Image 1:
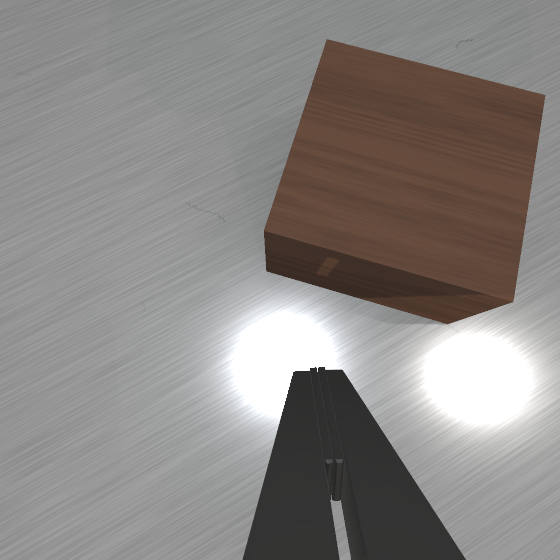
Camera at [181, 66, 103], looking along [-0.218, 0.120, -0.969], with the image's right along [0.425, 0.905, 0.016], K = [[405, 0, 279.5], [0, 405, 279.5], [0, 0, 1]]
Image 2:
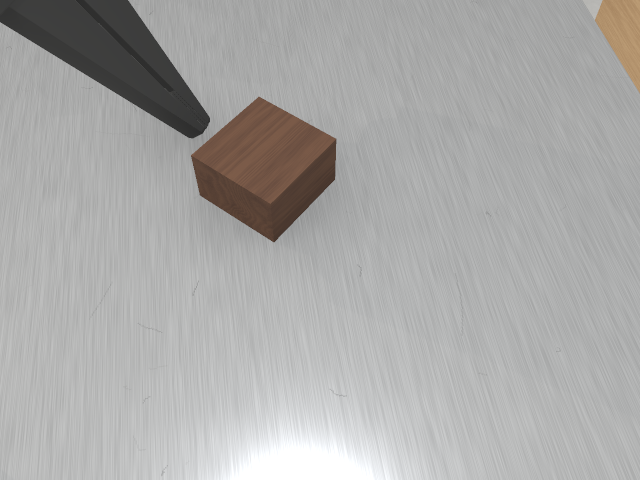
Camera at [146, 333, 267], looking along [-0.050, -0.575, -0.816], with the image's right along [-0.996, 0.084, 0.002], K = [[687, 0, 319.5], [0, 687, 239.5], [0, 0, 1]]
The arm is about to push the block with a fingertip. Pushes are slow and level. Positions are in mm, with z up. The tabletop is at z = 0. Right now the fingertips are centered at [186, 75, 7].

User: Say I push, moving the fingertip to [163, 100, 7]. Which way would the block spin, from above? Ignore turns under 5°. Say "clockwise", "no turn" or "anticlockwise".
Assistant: no turn

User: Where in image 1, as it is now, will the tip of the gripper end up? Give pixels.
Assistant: [363, 257]

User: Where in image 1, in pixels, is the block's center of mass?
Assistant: [391, 192]

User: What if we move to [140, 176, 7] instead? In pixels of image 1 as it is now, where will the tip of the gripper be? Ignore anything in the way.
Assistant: [558, 78]
